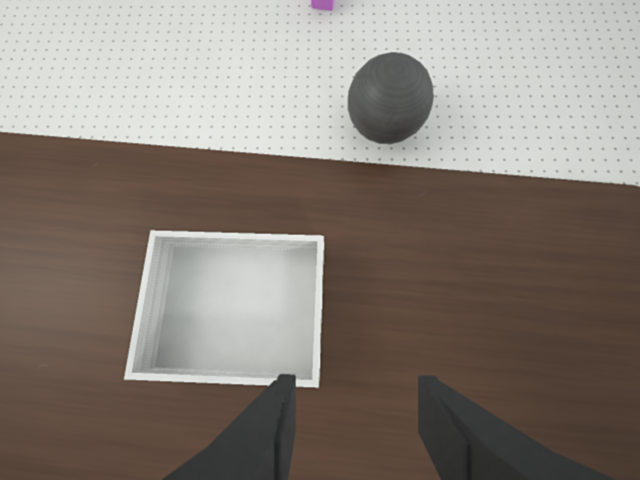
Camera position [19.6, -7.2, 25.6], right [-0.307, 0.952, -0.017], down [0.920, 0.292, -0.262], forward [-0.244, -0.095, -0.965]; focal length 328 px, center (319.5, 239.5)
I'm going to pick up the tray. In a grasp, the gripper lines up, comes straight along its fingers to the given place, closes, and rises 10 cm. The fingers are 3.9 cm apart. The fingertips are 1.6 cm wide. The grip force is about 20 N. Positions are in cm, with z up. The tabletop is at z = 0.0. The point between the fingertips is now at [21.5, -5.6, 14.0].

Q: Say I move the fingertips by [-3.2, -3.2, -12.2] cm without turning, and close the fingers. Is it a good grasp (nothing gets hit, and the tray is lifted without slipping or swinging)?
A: Yes

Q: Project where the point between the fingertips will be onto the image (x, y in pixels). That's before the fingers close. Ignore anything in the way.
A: [310, 303]

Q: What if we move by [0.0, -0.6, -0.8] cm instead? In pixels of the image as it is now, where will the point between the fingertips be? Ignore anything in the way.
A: [338, 392]
